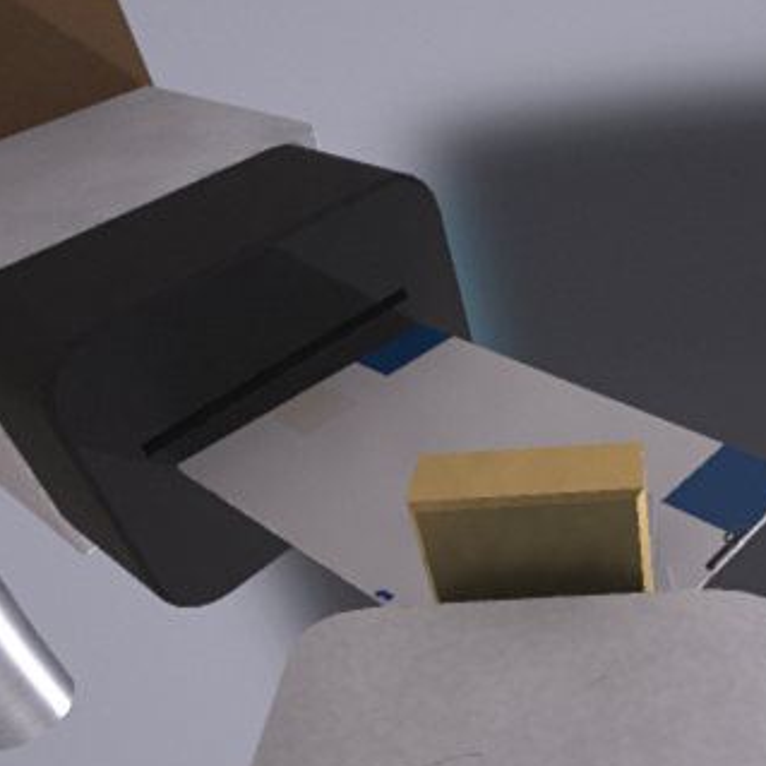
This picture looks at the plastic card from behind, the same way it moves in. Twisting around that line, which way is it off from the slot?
Clockwise.

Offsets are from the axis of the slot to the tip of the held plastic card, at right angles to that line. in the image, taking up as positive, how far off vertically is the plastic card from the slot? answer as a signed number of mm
-2.2 mm

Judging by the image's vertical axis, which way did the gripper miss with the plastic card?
Down

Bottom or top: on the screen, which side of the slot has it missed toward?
bottom

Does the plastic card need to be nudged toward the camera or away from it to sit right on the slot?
Toward it
